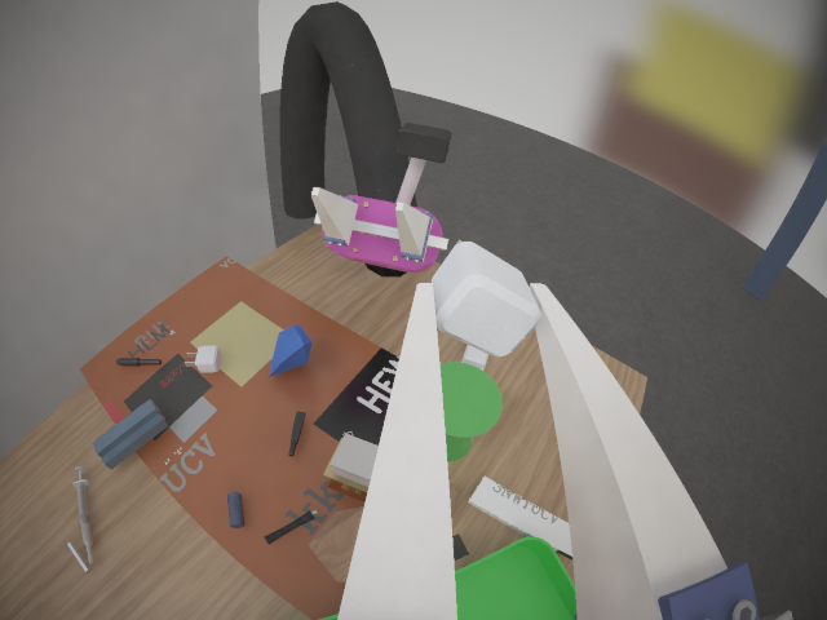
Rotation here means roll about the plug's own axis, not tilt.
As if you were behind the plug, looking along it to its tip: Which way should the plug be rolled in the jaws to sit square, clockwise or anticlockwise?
anticlockwise
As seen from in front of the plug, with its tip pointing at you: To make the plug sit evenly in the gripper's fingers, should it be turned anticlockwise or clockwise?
clockwise
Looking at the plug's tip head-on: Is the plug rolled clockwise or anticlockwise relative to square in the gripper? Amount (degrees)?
31 deg anticlockwise
